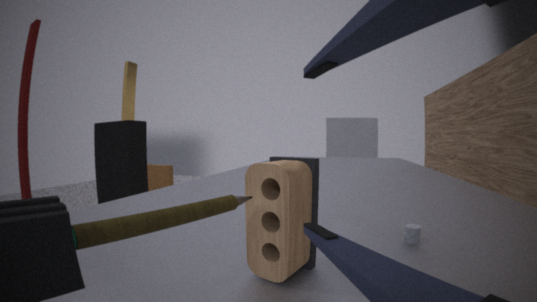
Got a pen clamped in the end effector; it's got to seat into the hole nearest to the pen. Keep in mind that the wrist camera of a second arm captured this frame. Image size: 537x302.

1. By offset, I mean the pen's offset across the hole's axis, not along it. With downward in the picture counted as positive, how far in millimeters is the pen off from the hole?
+2 mm
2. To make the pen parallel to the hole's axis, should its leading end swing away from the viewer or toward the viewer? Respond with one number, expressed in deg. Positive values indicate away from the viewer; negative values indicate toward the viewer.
-4.2
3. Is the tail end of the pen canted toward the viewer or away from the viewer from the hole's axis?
toward
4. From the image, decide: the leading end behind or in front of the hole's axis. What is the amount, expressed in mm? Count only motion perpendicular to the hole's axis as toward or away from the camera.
7 mm behind
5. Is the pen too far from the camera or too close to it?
Too far from the camera, by 7 mm.
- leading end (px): [252, 197]
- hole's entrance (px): [270, 189]
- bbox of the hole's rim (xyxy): [261, 177, 280, 200]
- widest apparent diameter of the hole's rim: 23 px
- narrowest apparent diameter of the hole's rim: 19 px
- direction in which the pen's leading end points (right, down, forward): [0.52, -0.01, 0.86]
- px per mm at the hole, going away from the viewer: 1.3
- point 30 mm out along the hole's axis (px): [237, 198]
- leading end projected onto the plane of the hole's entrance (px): [262, 194]
